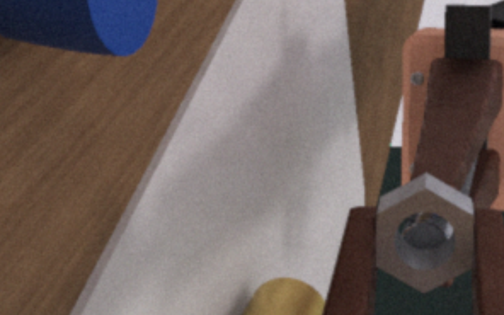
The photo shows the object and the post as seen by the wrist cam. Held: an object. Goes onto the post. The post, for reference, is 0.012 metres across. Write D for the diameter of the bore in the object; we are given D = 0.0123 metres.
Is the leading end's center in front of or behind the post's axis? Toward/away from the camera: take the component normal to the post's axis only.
in front

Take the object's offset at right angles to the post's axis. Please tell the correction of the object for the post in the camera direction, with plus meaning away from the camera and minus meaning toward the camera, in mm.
+6.3 mm

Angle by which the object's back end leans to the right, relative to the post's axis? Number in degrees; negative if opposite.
6.5
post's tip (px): (424, 249)
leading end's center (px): (425, 222)
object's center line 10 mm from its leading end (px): (424, 240)
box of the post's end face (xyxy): [398, 223, 450, 273]
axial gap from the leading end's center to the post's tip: 0.13 cm
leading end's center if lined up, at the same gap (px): (423, 251)
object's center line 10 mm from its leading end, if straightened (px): (418, 240)
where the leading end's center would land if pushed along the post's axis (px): (426, 220)
